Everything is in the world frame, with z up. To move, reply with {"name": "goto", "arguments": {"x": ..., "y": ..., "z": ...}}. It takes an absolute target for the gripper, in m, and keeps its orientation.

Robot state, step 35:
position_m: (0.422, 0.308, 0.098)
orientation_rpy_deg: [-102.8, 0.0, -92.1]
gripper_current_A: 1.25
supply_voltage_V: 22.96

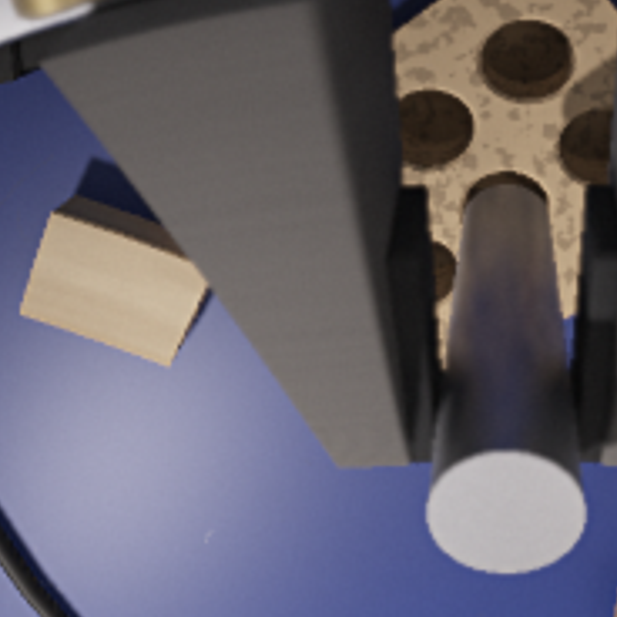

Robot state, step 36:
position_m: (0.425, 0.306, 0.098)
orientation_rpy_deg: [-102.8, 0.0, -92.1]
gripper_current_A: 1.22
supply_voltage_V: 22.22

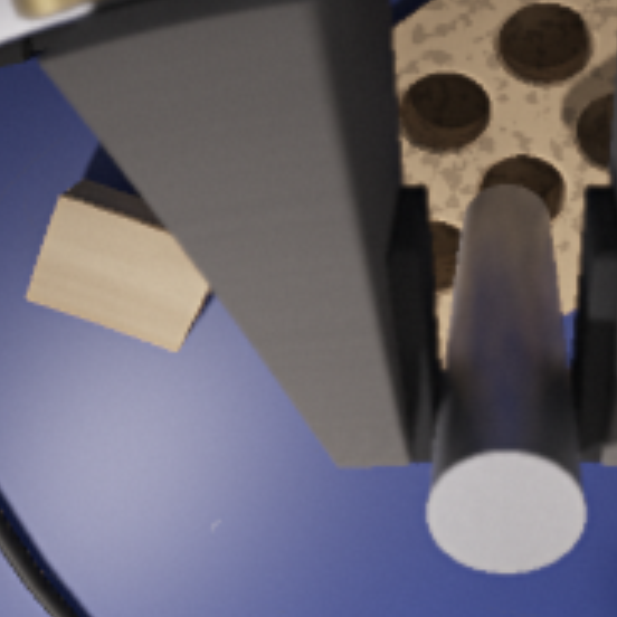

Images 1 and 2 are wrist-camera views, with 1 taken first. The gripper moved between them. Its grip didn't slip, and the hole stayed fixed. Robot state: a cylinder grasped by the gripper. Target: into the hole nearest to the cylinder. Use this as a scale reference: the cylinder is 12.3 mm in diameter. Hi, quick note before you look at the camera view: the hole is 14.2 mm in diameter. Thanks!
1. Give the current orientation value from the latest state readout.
[-102.8, 0.0, -92.1]
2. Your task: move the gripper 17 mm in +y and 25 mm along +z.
{"name": "goto", "arguments": {"x": 0.425, "y": 0.323, "z": 0.123}}
